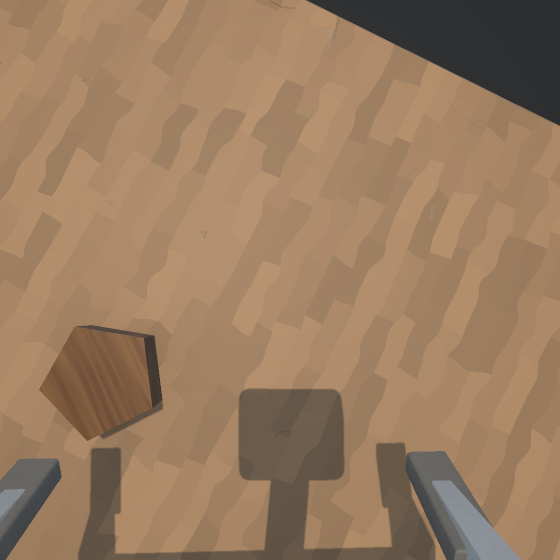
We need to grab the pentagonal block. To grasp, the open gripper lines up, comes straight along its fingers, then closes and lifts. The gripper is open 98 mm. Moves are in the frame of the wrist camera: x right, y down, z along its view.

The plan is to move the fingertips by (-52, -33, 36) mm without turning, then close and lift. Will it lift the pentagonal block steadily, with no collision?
Yes

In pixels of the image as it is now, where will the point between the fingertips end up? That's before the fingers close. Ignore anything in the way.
(110, 332)

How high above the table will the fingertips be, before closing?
8 mm

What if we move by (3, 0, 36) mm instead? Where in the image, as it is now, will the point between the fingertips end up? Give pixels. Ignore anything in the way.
(255, 418)

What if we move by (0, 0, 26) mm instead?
(243, 429)

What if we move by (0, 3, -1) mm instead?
(234, 478)

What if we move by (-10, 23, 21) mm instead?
(214, 502)

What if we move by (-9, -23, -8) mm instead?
(197, 390)

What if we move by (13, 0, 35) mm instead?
(281, 419)
